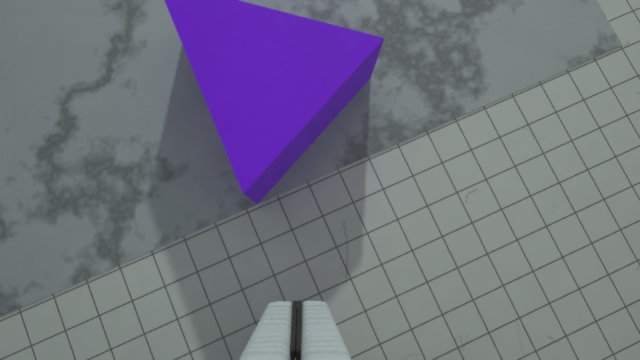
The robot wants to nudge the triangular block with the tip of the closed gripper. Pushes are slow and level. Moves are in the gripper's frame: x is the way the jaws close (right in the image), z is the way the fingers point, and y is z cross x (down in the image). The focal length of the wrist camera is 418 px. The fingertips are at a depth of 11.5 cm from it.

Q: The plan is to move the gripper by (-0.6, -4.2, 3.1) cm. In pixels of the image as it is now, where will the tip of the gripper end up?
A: (276, 123)

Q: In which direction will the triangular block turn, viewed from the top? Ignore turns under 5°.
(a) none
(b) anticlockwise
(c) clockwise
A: c

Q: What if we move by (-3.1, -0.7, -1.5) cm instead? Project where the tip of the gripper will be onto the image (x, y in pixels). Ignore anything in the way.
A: (165, 331)
